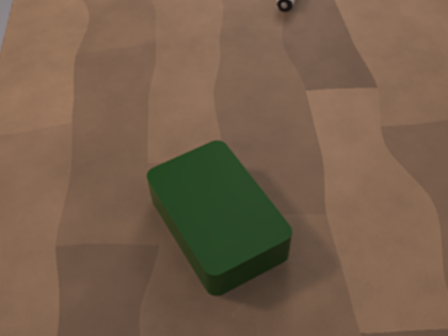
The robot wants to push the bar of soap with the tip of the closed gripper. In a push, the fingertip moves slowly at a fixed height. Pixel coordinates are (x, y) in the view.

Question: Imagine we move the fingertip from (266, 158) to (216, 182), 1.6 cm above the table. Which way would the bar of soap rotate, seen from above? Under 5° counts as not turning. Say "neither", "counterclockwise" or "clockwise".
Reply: counterclockwise
